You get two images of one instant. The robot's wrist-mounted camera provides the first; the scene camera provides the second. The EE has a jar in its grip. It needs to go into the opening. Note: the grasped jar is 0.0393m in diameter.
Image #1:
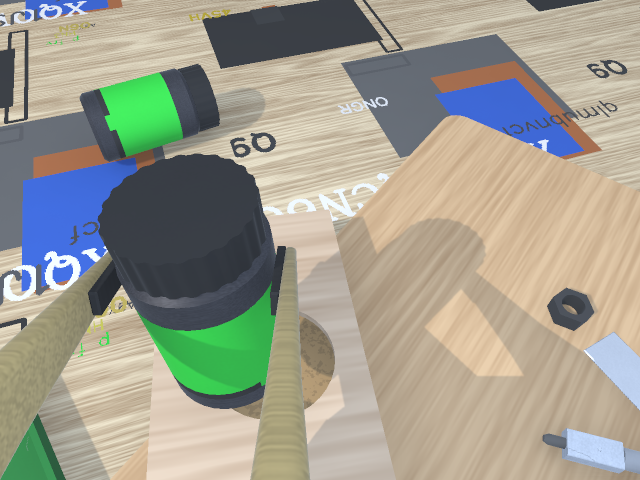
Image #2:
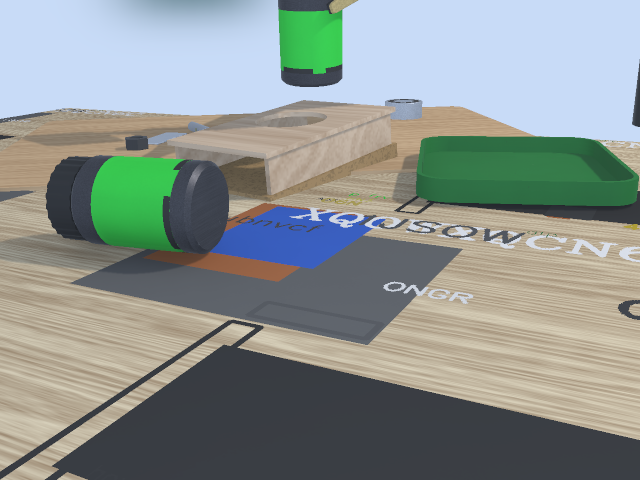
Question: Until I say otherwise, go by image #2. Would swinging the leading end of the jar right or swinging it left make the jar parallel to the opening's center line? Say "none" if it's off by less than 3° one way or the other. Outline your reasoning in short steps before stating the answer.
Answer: Leading end at (312, 81)
30 mm back along its center line: (310, 32)
If it were straight, that would be at (308, 32)
The difference has a component of 1.9 px right
At about 1.6 px/mm, that's 1.9 / 1.6 = 1.2 mm
Its back end leans asin(1.2 / 30) = 2° that way, so its leading end points left
Final answer: none
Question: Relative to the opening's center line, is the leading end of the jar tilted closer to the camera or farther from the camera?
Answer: Farther
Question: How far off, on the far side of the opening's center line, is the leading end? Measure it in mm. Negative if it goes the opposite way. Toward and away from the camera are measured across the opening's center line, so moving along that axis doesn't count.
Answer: 0.1
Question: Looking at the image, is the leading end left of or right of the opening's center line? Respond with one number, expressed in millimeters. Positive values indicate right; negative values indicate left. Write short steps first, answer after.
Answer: Leading end at (312, 81), opening at (290, 119)
Gap along the axis ≈ 23.5 mm
Pushed straight in, it lands at (314, 117)
Its miss has a component of 23.6 px right
Scale that way ≈ 1.53 px/mm
Offset = 23.6 / 1.53 = 15.4 mm
Final answer: 15.4
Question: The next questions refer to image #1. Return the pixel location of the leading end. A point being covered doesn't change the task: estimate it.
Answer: (234, 354)
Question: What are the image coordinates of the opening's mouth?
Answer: (272, 358)
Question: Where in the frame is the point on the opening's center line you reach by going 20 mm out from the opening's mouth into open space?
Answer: (268, 330)
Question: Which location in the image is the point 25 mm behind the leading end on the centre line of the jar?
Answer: (218, 310)
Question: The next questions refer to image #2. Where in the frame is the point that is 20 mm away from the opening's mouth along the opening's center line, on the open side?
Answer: (288, 88)
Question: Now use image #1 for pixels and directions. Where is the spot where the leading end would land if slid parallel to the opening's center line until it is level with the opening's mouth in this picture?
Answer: (242, 387)
